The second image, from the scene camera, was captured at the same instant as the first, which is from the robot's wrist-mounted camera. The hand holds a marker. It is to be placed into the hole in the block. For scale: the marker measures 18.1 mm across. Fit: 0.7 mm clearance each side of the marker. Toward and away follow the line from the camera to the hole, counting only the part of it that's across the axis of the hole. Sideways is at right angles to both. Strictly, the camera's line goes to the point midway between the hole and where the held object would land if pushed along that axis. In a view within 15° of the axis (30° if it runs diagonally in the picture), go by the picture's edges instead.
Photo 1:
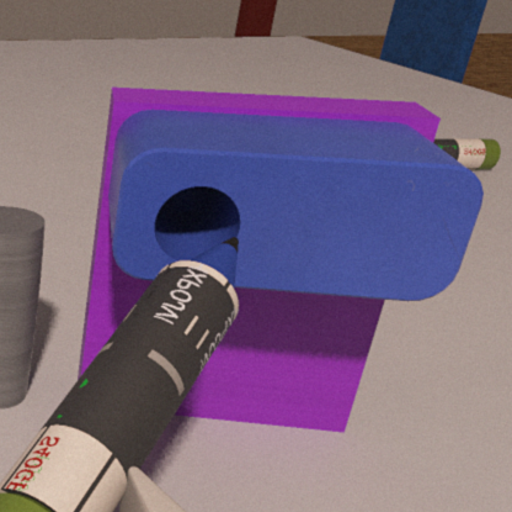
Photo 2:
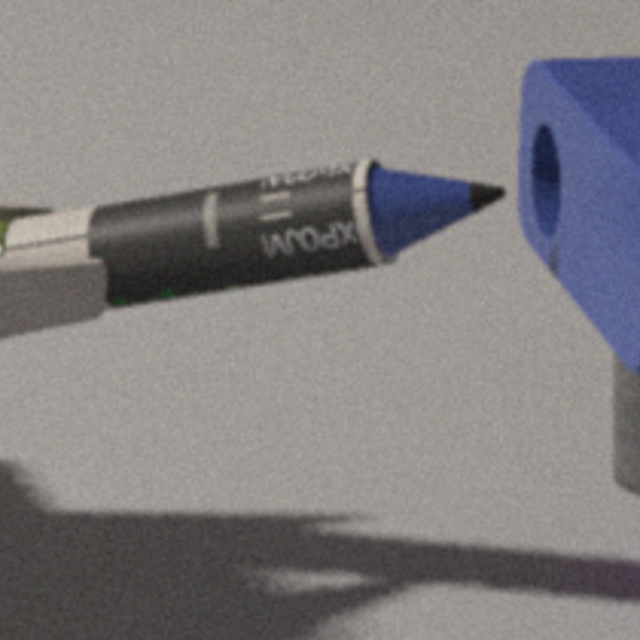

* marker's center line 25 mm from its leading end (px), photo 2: x=367, y=214

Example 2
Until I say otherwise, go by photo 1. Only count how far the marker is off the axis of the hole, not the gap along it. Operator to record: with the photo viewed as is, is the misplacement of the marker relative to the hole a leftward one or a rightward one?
Rightward

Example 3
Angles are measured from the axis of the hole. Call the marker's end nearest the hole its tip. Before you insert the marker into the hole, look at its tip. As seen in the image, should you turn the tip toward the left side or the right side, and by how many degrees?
The left side, 31 degrees

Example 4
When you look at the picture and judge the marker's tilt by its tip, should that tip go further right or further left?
The tip should go further left.
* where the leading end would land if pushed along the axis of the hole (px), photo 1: x=228, y=225

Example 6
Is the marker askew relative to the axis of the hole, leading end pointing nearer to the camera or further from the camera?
nearer

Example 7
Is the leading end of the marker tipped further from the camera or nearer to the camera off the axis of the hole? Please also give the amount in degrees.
2° nearer
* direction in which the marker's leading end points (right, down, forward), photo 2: [0.96, -0.11, -0.25]
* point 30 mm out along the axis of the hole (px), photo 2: x=376, y=187
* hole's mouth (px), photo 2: x=546, y=180
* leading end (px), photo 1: x=234, y=240
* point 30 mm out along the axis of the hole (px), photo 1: x=214, y=278
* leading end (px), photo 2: x=504, y=192
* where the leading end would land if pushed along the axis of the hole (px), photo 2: x=557, y=190
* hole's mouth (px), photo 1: x=196, y=225
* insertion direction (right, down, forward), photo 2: [0.95, -0.10, 0.29]

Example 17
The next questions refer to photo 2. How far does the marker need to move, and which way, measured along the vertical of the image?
1.6 mm toward the top

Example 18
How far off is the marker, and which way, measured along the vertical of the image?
1.6 mm toward the bottom

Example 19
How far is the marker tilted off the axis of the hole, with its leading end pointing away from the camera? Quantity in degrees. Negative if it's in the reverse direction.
-31

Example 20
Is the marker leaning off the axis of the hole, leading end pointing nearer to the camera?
yes
